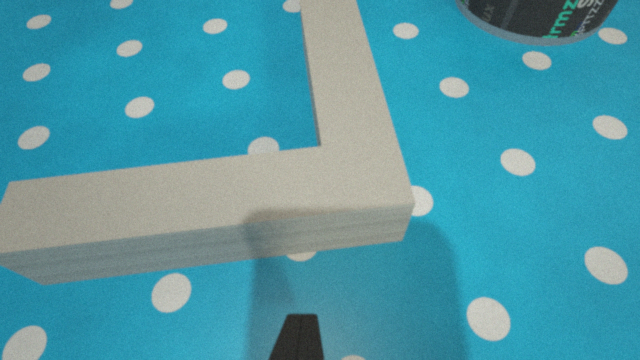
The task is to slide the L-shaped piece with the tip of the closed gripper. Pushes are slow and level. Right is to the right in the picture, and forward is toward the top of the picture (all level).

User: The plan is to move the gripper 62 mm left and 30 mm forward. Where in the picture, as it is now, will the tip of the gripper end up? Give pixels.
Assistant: [136, 237]

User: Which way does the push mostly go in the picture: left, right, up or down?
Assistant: left

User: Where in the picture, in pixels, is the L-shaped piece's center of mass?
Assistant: [273, 153]

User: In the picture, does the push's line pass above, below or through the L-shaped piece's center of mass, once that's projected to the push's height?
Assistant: Below it

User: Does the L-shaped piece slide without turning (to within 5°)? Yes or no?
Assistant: No

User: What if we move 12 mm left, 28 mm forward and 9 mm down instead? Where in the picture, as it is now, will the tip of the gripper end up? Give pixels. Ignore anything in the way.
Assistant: [273, 249]

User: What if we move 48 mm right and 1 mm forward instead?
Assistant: [456, 317]

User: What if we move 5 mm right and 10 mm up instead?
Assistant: [317, 315]
